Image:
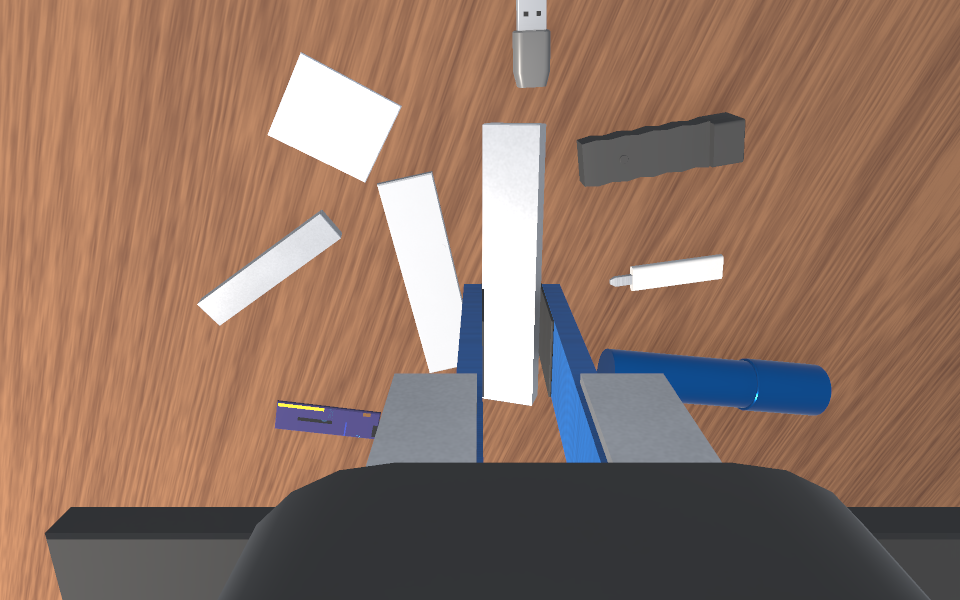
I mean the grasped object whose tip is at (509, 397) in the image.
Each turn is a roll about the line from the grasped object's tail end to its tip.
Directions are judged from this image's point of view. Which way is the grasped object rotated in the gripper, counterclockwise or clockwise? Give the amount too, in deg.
Clockwise, 19 degrees

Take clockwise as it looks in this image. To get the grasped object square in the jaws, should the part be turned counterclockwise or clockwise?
Counterclockwise
